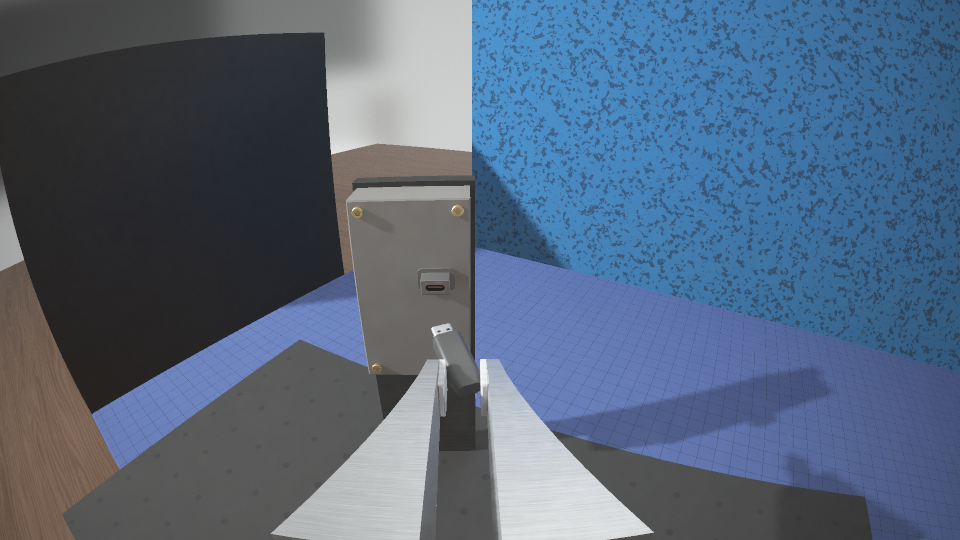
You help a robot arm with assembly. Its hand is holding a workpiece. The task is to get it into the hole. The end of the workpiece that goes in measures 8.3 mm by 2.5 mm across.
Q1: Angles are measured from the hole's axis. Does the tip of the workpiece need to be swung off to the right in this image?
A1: Yes.
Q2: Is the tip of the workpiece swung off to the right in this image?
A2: No.
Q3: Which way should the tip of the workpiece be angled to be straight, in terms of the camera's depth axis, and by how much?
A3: Away from the camera, 10.2°
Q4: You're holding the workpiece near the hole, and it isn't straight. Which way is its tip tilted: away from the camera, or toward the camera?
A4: toward
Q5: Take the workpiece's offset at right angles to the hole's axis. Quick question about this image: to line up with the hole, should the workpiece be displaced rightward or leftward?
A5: It should be displaced leftward.
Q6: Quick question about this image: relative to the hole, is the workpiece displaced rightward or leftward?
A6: It's displaced rightward.
